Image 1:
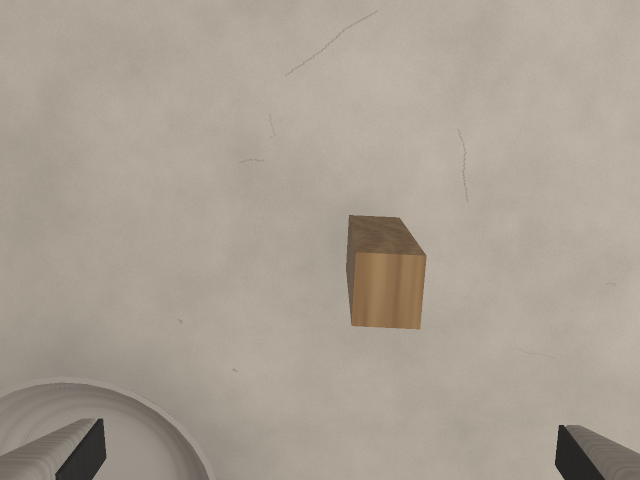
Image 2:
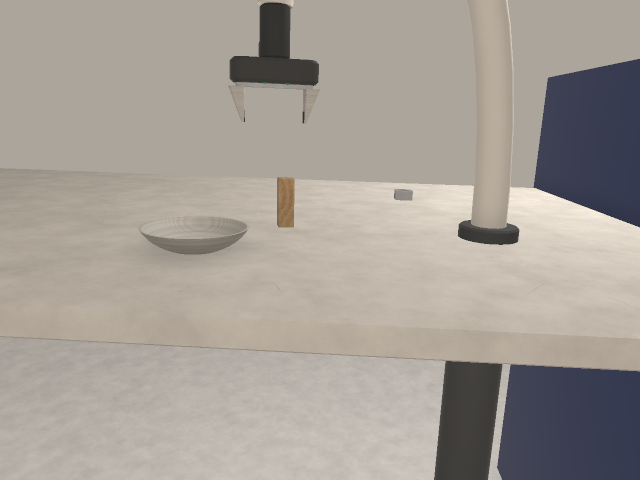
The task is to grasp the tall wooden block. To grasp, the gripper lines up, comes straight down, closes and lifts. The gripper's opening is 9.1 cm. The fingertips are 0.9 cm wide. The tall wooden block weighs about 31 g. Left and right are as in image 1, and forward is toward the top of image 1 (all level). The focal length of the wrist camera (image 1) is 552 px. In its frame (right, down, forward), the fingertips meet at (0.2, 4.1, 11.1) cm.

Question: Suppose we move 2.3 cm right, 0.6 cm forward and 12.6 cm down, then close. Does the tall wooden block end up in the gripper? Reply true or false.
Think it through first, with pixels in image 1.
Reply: Open fingertips: (277, 260) and (493, 261)
Their height above the table: 3.8 cm
Way in: clear.
The fingers overlap it by 4.0 cm from their tips.
Width at the pads: 2.4 cm
Once gripped, the pads press on it head-on.
Weight: about 31 g
Center of mass: (379, 263), 0.1 cm horizontally from the middle of where it's gripped
The pads can hold that.
Answer: true

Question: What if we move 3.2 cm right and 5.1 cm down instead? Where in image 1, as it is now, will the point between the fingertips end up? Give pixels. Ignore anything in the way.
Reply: (441, 342)

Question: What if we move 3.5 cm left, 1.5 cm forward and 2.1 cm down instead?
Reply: (180, 330)

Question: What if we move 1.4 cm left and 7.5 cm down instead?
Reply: (288, 313)

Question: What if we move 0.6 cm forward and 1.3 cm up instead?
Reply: (328, 450)
